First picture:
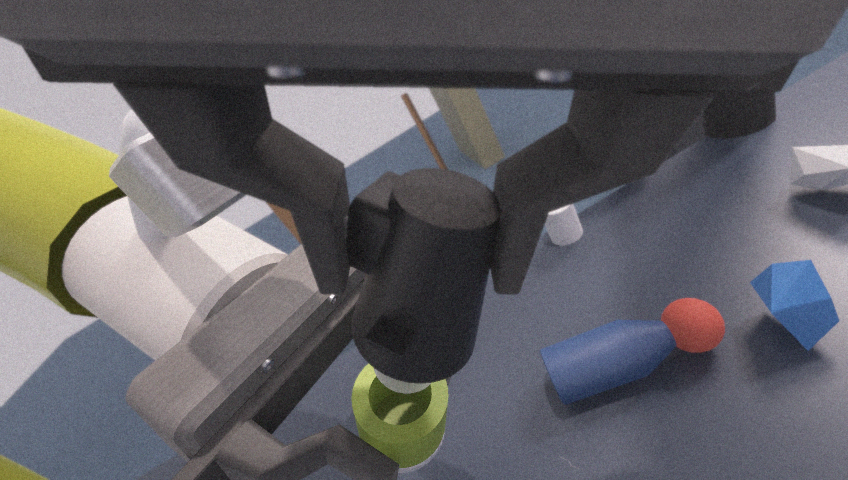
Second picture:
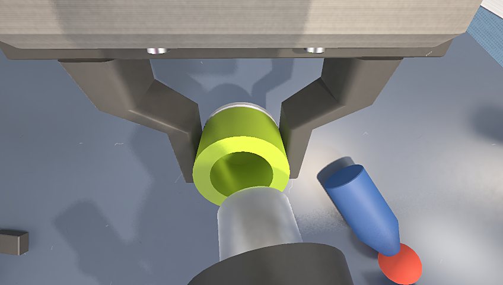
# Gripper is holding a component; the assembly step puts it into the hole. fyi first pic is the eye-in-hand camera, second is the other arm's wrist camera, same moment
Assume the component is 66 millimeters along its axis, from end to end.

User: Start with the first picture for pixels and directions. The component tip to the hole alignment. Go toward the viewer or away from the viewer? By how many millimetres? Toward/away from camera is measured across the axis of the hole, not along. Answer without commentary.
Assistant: Toward, 2.6 mm

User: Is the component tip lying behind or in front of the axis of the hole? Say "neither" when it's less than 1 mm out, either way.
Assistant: Behind

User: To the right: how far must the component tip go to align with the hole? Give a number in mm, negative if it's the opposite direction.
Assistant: -2.1

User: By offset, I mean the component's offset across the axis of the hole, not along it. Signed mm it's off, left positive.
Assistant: -2.1 mm

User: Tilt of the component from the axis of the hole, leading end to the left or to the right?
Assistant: Left

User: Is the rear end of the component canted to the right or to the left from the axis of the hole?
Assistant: Right

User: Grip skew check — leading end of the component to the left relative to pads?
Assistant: Yes

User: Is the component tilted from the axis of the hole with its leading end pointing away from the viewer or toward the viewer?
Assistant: Toward

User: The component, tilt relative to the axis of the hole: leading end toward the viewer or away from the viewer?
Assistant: Toward
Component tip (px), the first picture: (405, 364)
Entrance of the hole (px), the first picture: (400, 392)
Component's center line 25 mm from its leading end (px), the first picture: (417, 314)
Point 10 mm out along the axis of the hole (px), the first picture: (399, 377)
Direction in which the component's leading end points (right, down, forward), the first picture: [-0.19, 0.78, 0.60]
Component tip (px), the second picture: (253, 208)
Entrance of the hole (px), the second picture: (241, 177)
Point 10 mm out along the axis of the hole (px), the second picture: (242, 199)
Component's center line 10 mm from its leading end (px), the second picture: (259, 241)
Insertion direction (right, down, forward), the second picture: [-0.06, -0.55, 0.83]
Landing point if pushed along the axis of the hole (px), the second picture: (251, 177)
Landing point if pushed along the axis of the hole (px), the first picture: (406, 385)

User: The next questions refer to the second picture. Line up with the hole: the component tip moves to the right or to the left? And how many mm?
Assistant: Left, 3.3 mm

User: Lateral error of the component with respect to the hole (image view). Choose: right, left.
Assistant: Right
